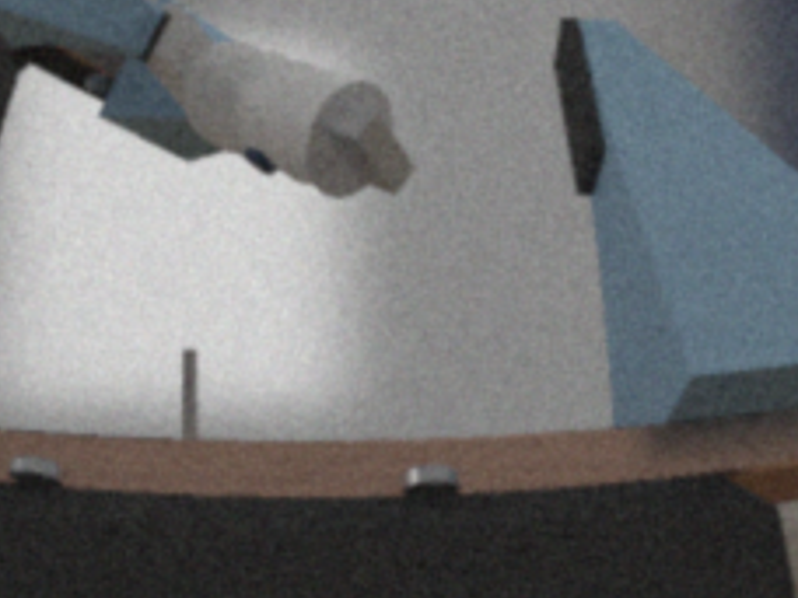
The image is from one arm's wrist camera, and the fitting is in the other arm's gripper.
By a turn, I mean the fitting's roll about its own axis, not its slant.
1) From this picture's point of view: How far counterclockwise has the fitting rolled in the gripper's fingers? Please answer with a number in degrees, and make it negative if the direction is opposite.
-15.9

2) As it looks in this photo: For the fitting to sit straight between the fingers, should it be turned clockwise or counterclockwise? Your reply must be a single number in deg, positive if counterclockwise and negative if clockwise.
15.9

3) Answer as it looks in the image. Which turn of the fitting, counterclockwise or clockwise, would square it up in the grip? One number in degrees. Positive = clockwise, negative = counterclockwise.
-15.9
